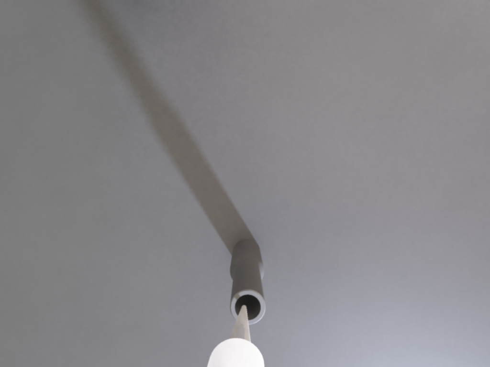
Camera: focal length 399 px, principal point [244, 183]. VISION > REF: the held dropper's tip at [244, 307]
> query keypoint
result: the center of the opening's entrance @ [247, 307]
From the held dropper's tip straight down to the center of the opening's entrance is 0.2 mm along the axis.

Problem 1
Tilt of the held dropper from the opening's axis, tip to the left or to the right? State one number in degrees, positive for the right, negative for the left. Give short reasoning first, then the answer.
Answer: Tip at [244, 307]
30 mm back along its center line: [240, 336]
If it were straight, that would be at [243, 340]
The difference has a component of 3.6 px to the left
At about 3.21 px/mm, that's 3.6 / 3.21 = 1.1 mm
Its back end leans asin(1.1 / 30) = 2° that way, so its tip points to the right
Answer: 2
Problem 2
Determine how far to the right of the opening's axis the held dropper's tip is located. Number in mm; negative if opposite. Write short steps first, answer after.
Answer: Tip at [244, 307], opening at [247, 307]
Gap along the axis ≈ 0.2 mm
Pushed straight in, it lands at [244, 307]
Its miss has a component of 3.8 px to the left
Scale that way ≈ 2.59 px/mm
Offset = 3.8 / 2.59 = 1.5 mm
Answer: -1.5
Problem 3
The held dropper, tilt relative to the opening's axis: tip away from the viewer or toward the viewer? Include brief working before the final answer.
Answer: If it were straight, the held dropper would be seen about 19° from end-on
It's seen about 17° from end-on
Its back end leans 19 - 17 = 2° toward the viewer, so its tip points away from the viewer
Answer: Away
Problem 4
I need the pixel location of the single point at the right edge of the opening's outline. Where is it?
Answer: [260, 307]
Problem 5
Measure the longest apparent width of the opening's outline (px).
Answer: 26 px
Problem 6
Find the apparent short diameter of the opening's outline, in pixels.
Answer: 26 px
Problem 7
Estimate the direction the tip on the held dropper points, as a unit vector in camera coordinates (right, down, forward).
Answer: [0.04, 0.01, 1.00]
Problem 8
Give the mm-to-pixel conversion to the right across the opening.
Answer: 2.6
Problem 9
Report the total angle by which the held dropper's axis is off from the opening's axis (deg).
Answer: 3°
